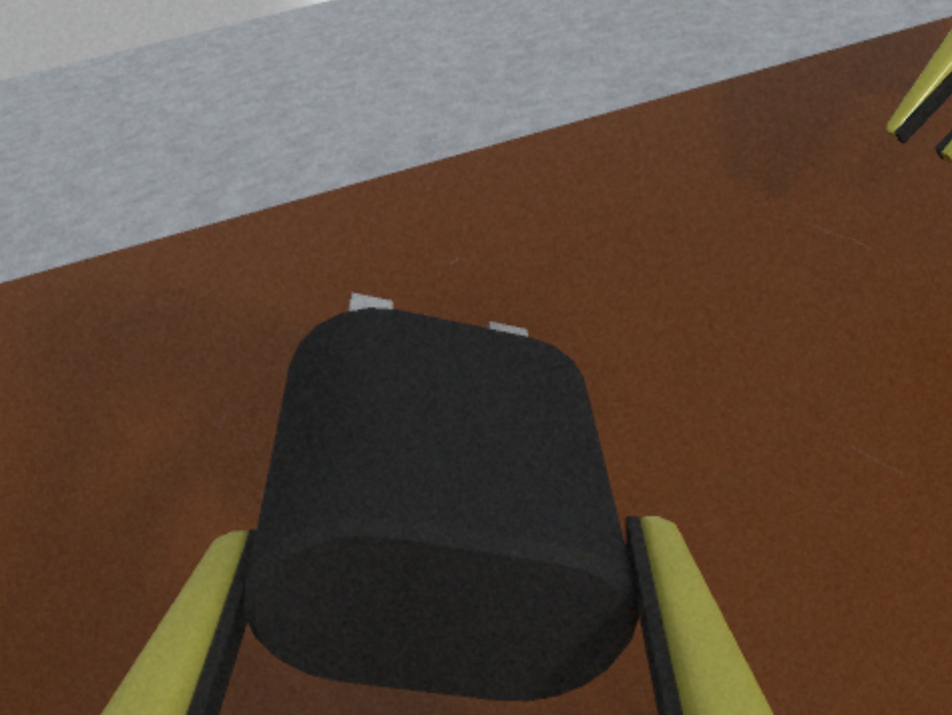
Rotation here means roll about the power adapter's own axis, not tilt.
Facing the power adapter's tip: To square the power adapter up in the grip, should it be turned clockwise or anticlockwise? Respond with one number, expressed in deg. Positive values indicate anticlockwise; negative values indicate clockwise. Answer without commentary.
-19
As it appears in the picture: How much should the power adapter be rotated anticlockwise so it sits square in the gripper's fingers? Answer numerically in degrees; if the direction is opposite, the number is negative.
19
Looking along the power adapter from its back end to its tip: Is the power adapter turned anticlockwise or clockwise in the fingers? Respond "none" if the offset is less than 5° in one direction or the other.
Clockwise
